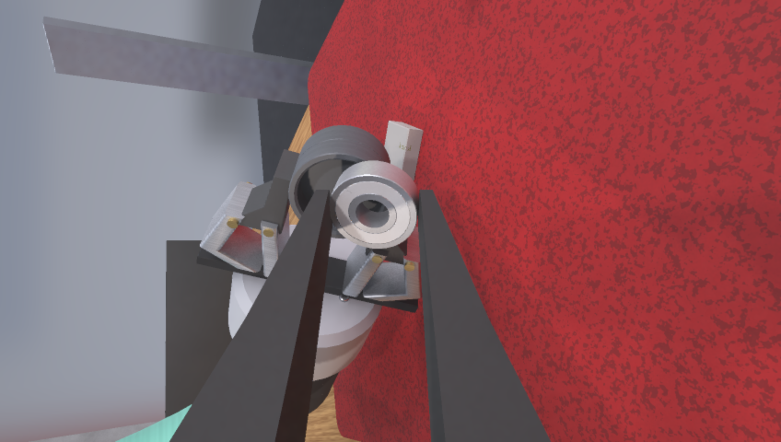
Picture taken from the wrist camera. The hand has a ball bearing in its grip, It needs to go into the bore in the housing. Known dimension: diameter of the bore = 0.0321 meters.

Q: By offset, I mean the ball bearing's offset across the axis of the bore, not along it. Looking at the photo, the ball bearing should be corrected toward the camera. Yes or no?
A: No

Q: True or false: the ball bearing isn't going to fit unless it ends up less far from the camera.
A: False

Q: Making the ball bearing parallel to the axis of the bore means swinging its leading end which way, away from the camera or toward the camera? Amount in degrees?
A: 1.4 degrees away

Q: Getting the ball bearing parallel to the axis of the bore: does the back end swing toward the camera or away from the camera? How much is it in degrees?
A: 1.4 degrees toward

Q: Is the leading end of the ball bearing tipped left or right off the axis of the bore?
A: right

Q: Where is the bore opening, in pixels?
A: (339,198)

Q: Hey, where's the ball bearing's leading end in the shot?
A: (377,198)

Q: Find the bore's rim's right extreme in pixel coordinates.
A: (382,203)

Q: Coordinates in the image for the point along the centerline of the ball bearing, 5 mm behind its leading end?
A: (374,206)

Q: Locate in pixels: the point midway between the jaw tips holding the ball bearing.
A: (374,205)

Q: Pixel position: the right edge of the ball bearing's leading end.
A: (419,206)

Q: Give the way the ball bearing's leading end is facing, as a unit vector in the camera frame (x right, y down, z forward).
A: [0.14, -0.58, 0.80]

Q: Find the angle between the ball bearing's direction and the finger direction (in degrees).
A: 8.6

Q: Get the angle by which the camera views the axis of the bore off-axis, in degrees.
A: 33.5

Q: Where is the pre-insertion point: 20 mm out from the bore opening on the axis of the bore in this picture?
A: (334,231)

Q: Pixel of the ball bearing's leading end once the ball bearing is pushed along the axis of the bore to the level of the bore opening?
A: (377,195)

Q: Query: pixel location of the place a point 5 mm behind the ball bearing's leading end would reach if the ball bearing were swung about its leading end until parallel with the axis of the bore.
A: (376,206)
